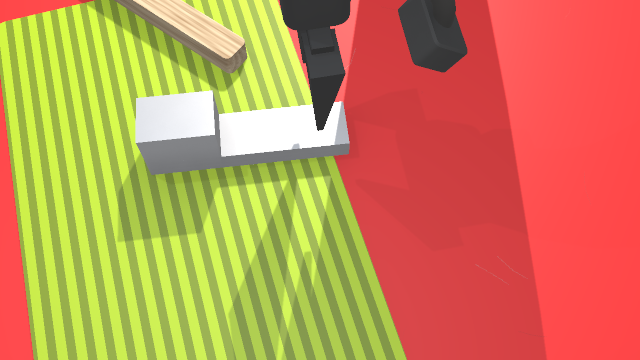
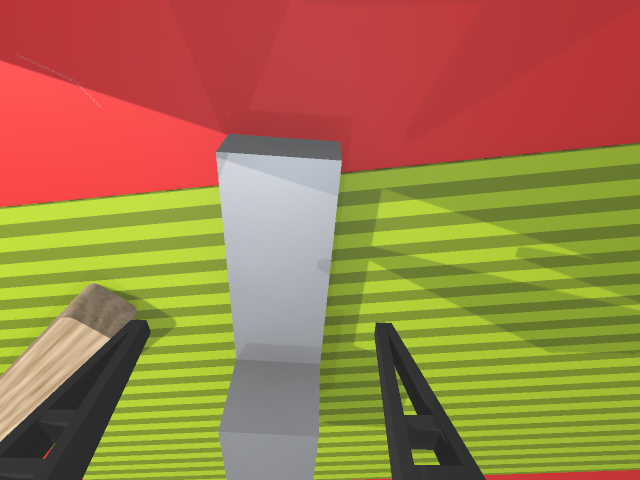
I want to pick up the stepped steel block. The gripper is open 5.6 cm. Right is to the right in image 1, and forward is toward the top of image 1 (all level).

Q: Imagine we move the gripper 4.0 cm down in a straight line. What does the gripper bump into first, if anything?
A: Nothing
